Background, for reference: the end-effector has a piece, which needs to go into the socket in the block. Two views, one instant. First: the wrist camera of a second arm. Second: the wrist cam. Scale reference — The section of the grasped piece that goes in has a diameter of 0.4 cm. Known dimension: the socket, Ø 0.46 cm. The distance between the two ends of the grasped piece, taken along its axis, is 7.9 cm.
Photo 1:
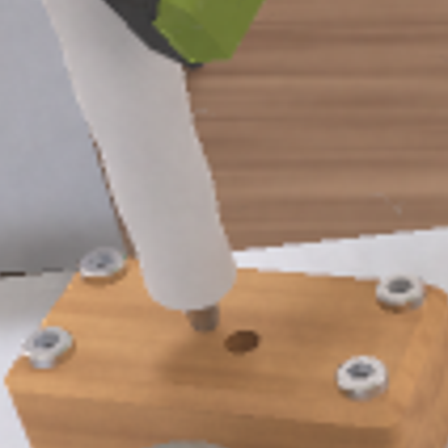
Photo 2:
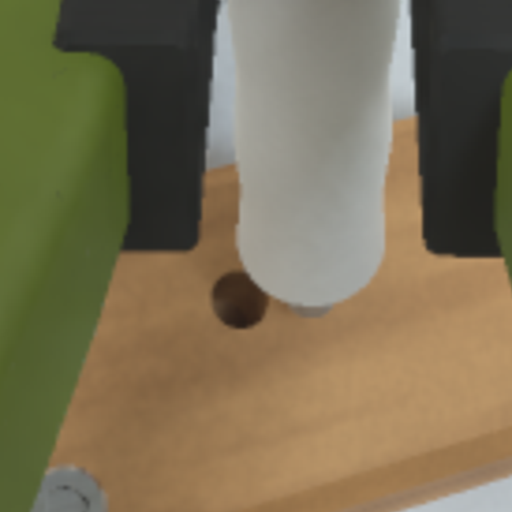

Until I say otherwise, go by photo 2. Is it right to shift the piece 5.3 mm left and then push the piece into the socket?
Not yet. Swing the piece's top 10.8° right and 12.4° down in the image, pivoting on its leading end. Then make that move, and push it straight in.

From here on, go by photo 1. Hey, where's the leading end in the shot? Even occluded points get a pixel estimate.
x=205, y=319

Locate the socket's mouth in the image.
x=242, y=341

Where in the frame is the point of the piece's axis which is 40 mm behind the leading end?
x=130, y=87

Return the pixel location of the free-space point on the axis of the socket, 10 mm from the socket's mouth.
x=226, y=276

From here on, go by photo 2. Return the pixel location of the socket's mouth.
x=239, y=299

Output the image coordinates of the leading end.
x=310, y=295

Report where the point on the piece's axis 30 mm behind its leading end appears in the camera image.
x=312, y=89

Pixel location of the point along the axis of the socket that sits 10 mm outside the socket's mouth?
x=262, y=266

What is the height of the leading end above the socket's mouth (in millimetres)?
1.7 mm

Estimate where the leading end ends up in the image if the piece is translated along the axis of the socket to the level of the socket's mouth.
x=306, y=301

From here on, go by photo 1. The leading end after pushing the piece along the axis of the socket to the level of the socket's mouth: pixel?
x=208, y=330

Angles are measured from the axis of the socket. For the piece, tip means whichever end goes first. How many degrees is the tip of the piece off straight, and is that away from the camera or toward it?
16.5°, away from the camera

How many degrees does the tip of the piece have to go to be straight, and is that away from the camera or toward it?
16.5°, toward the camera

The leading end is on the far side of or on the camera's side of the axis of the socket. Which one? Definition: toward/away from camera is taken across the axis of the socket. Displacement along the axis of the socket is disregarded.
far side

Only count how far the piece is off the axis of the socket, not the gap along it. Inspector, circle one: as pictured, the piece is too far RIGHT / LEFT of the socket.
Left

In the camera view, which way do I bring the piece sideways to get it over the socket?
To the right
